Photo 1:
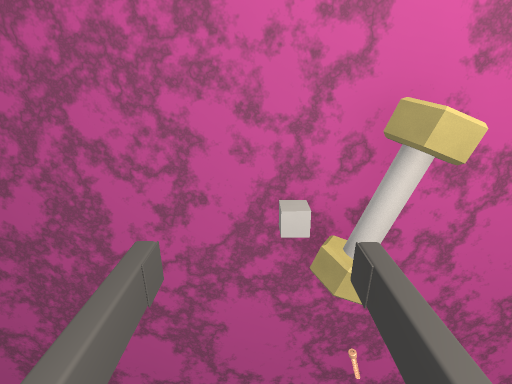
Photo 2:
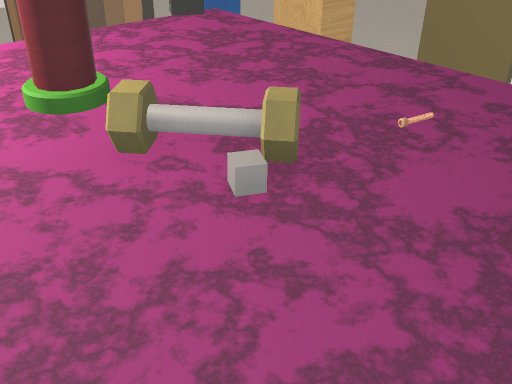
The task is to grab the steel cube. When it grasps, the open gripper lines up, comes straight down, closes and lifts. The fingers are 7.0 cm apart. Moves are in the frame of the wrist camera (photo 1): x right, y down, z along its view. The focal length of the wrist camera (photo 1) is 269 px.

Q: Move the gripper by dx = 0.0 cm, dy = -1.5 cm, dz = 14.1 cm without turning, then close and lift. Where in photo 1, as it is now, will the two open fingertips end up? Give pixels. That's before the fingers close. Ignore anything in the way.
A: (217, 203) and (296, 203)

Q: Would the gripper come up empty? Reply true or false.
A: true
